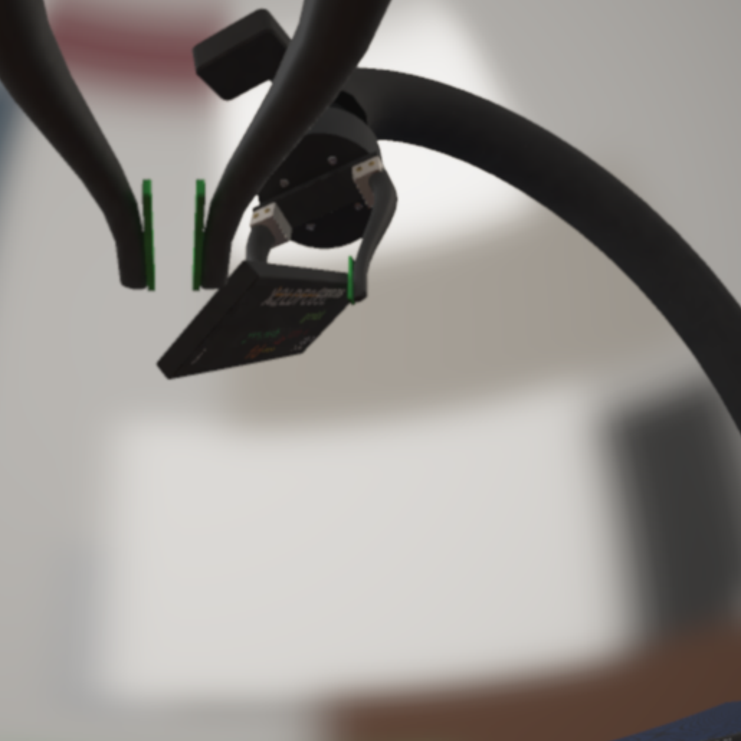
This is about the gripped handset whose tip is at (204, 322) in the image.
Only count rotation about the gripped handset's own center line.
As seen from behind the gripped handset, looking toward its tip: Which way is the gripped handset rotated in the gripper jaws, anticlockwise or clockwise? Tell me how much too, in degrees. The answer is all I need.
Clockwise, 26°
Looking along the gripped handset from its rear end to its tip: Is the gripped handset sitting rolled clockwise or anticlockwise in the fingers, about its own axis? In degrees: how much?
Clockwise, 26°
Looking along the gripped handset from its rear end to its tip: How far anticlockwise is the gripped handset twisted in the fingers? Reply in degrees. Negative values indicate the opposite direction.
-26
